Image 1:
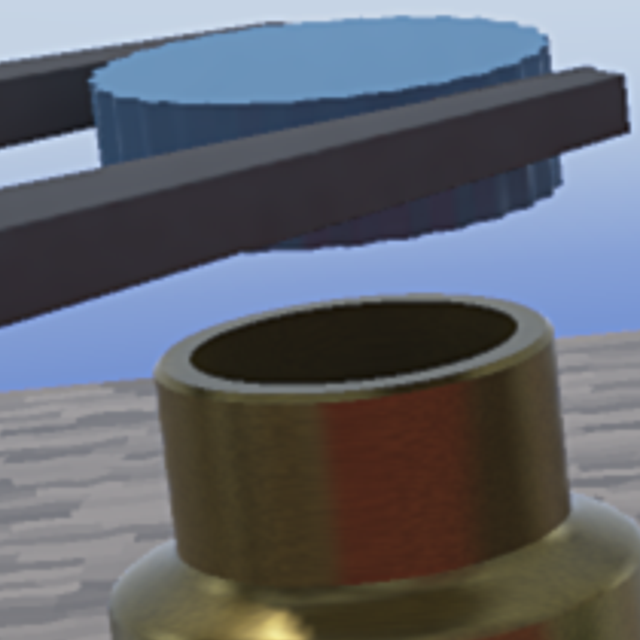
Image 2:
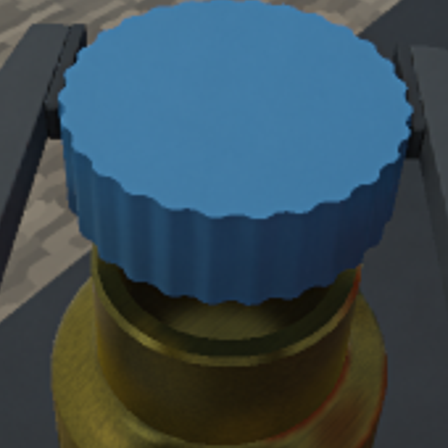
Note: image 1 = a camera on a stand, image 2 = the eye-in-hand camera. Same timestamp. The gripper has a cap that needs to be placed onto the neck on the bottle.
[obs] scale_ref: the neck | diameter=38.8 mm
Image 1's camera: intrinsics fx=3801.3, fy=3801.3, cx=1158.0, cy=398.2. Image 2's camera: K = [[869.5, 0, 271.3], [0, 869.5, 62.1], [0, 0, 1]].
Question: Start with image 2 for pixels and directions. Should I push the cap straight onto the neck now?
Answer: Yes. It's lined up and straight, so push it straight on.
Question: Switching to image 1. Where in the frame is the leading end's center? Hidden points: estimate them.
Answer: (338, 199)
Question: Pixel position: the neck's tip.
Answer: (355, 341)
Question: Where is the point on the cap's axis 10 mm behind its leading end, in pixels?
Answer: (326, 97)
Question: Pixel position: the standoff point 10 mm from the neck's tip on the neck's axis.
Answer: (343, 241)
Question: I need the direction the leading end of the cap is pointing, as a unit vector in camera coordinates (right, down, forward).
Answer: [0.05, 0.96, 0.28]
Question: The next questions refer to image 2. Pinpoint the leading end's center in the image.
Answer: (232, 173)
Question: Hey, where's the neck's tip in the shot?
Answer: (228, 246)
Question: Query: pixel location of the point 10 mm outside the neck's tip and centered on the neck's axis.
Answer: (230, 195)
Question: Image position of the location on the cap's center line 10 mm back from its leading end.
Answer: (236, 115)
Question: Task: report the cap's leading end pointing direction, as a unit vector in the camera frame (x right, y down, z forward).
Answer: [-0.07, 0.81, 0.58]
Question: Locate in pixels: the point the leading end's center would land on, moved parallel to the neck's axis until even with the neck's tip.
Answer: (228, 246)
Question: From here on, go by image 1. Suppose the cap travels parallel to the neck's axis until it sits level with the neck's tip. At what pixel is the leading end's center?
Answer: (354, 341)
